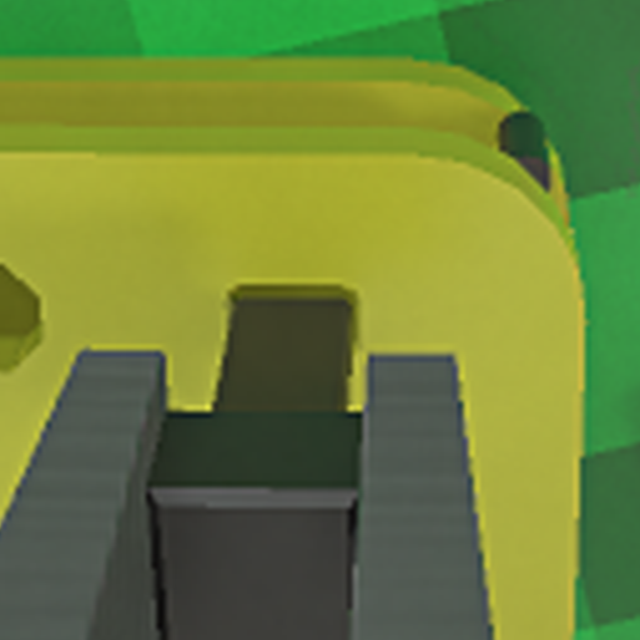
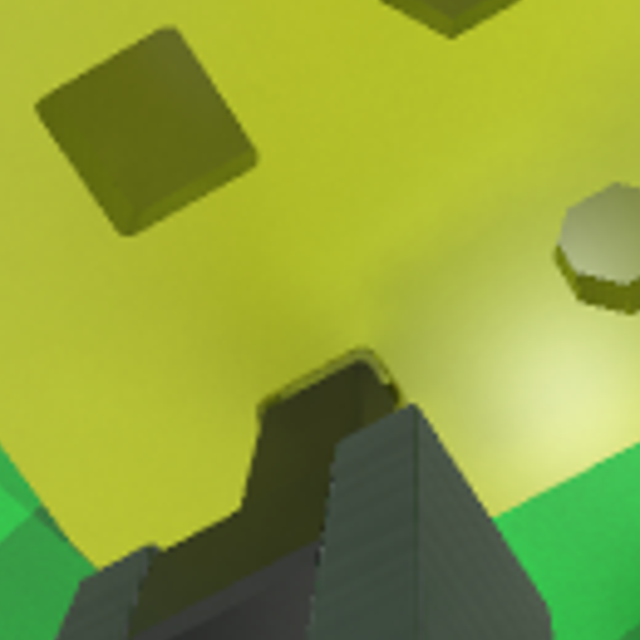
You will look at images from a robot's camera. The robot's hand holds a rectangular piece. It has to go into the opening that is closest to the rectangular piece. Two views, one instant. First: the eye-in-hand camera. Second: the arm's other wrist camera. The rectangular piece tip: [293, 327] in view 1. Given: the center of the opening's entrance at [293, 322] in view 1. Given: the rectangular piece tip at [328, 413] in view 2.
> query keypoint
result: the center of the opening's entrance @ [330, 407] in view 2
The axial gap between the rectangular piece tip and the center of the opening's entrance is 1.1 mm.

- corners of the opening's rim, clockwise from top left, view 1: [230, 290], [354, 290], [355, 354], [233, 353]
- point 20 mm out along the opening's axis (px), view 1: [278, 425]
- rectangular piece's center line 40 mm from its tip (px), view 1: [260, 560]
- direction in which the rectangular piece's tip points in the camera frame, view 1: [0.00, -0.31, 0.95]
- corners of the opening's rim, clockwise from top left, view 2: [256, 408], [366, 348], [405, 406], [295, 465]
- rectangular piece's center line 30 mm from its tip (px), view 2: [300, 584]
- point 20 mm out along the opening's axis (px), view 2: [313, 514]
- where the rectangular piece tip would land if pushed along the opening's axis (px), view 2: [329, 407]
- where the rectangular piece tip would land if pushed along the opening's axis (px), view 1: [294, 322]
